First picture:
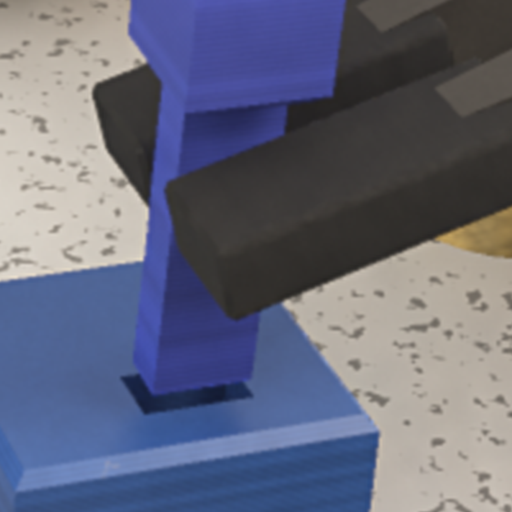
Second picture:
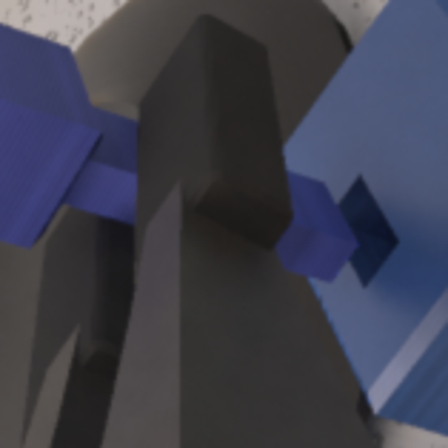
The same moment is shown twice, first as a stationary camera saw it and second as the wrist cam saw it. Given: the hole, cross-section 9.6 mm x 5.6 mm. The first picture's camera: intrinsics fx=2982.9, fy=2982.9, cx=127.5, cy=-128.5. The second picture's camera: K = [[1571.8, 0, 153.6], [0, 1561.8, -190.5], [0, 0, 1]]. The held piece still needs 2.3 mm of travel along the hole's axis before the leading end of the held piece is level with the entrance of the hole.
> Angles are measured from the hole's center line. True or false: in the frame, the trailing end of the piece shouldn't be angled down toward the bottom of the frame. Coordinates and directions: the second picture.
True
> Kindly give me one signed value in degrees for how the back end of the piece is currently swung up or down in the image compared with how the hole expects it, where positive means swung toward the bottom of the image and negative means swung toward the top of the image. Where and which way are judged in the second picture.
+2.2°
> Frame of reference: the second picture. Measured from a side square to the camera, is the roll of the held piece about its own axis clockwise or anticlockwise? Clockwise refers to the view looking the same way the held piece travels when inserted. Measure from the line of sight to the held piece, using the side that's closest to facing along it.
clockwise
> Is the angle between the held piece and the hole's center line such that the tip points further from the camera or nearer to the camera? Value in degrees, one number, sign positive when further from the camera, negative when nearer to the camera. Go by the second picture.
-1.0
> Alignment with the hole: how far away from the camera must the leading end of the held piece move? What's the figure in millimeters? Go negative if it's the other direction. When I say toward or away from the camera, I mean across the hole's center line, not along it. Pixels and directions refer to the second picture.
-1
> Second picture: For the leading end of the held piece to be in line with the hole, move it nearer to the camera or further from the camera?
nearer
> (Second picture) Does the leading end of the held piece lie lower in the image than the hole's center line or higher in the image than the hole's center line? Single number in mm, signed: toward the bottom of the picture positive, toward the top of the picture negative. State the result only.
1
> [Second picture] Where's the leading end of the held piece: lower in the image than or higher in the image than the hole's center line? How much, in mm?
lower, 1 mm
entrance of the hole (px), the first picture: [186, 387]
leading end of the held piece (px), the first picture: [191, 374]
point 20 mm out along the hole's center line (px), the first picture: [206, 173]
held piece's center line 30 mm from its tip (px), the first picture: [230, 51]
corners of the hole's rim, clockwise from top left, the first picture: [119, 376], [228, 359], [254, 397], [144, 415]
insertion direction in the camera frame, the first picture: [-0.07, 0.91, 0.41]
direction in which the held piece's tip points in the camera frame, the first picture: [-0.09, 0.89, 0.44]
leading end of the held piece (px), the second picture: [330, 232]
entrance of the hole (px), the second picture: [362, 230]
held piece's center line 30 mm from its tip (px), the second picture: [38, 141]
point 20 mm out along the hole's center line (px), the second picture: [180, 162]
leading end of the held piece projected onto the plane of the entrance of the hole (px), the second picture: [350, 240]
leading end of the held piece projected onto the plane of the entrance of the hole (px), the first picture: [189, 398]
